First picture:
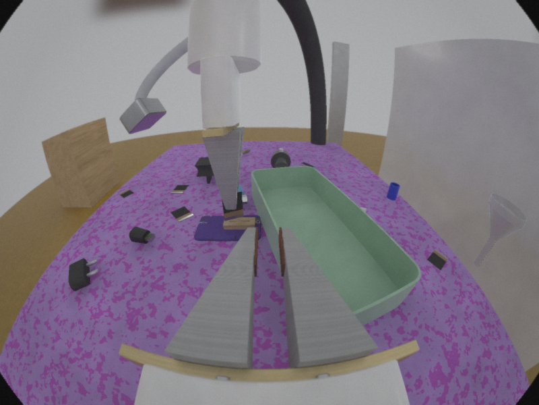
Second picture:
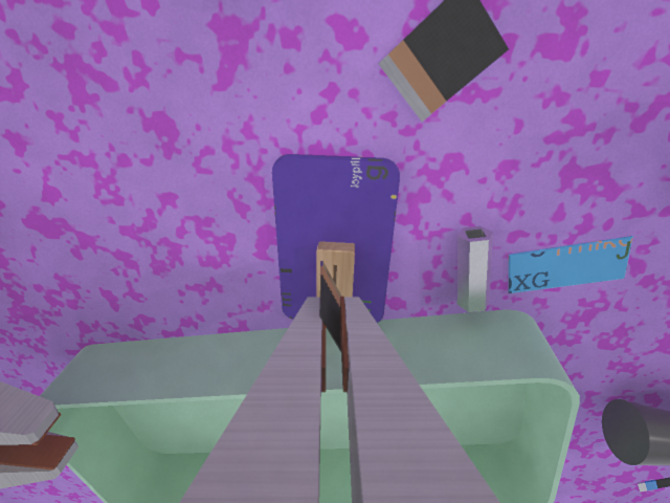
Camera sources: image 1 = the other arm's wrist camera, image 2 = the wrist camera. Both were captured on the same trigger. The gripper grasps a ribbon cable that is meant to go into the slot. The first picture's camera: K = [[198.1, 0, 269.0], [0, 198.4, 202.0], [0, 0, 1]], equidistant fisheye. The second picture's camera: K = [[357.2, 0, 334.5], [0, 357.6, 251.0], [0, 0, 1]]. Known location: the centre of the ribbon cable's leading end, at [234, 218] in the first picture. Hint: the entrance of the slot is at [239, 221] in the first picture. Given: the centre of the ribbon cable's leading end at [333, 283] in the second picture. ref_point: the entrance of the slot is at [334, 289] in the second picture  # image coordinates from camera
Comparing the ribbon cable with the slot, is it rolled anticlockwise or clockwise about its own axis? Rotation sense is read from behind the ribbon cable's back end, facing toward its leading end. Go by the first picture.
Anticlockwise
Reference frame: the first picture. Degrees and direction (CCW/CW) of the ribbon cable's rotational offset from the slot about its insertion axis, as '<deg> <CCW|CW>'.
25 CCW
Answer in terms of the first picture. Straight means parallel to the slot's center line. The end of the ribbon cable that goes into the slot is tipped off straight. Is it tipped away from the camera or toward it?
toward
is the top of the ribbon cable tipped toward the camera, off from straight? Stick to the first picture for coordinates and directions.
no
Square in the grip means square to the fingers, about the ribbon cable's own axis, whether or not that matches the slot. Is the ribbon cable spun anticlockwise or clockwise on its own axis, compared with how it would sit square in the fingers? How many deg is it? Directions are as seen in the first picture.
25° anticlockwise
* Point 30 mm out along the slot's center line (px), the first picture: [237, 199]
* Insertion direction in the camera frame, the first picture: [-0.01, 0.86, 0.51]
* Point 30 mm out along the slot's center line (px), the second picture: [328, 340]
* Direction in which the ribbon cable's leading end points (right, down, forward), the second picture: [-0.02, -0.51, 0.86]
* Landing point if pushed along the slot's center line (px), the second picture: [334, 278]
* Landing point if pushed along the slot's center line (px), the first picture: [234, 221]
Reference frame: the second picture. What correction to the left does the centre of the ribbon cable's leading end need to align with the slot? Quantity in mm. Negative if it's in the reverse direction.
-0.6
